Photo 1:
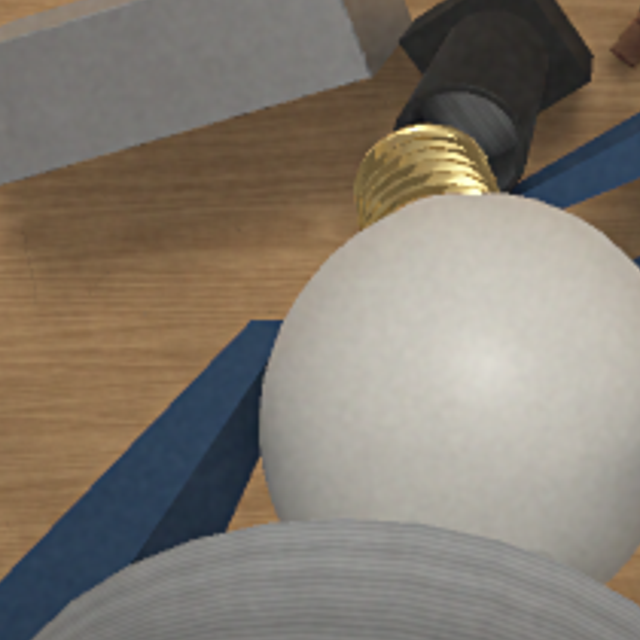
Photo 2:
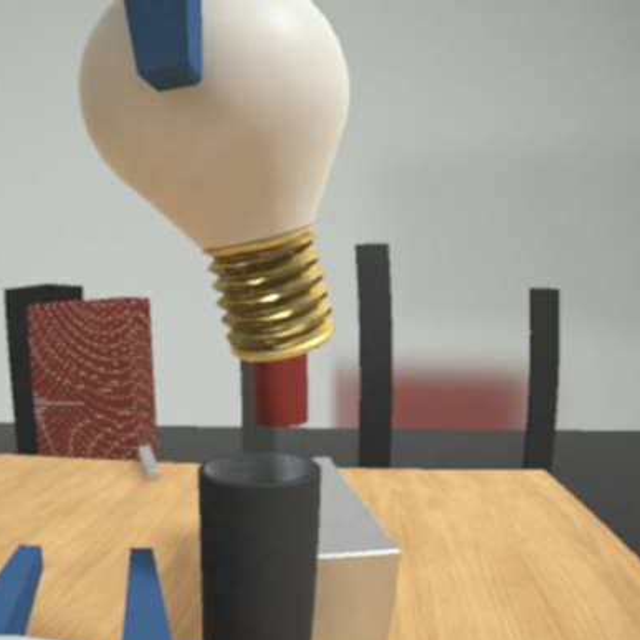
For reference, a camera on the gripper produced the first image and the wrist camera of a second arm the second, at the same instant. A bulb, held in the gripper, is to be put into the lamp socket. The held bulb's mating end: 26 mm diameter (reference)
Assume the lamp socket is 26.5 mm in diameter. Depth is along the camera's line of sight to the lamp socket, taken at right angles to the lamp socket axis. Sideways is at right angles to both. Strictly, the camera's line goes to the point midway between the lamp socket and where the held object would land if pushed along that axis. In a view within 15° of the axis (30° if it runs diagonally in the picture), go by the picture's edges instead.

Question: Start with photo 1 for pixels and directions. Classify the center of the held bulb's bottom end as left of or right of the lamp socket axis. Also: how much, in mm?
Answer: Left, 4.3 mm
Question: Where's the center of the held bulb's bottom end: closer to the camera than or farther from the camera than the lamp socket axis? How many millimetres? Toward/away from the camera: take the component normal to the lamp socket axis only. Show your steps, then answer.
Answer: Photo 1: leading end at (422, 181), lamp socket at (459, 149)
Photo 2: leading end at (282, 340), lamp socket at (259, 466)
Let g be the gap along the axis, d the offset away from photo 1's camera, and s the offset to the right in photo 1
s ≈ -4.3 mm
In photo 1 it looks 8.0 mm out along the axis: 0.41 g + 0.91 d + 0.02 s = 8.0
In photo 2 it looks 29.0 mm out along the axis: 0.96 g + 0.16 d - 0.22 s = 29.0
Solving: g = 30.0 mm, d = -4.6 mm
Answer: Closer, 4.6 mm
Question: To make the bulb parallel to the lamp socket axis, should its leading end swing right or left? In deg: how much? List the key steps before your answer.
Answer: Leading end at (422, 181)
50 mm back along its center line: (467, 356)
If it were straight, that would be at (355, 327)
The difference has a component of 115.3 px right
At about 6.99 px/mm, that's 115.3 / 6.99 = 16.5 mm
Its back end leans asin(16.5 / 50) = 19° that way, so its leading end points left
Answer: Right, 19 degrees
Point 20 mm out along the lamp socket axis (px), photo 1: (444, 187)
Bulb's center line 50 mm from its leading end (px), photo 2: (226, 128)
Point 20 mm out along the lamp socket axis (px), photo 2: (258, 384)
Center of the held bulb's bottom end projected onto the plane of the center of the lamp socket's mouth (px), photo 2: (284, 465)
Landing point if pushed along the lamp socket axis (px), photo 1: (448, 124)
